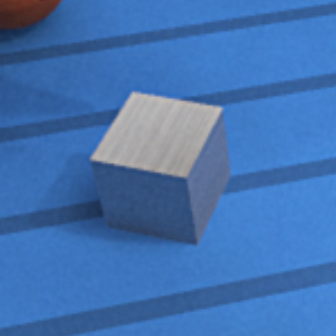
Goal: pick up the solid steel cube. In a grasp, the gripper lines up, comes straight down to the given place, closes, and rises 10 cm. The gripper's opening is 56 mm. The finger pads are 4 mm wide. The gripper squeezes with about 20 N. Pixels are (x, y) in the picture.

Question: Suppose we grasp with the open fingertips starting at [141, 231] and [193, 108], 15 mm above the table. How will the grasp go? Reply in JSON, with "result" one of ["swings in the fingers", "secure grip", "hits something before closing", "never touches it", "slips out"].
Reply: {"result": "secure grip"}
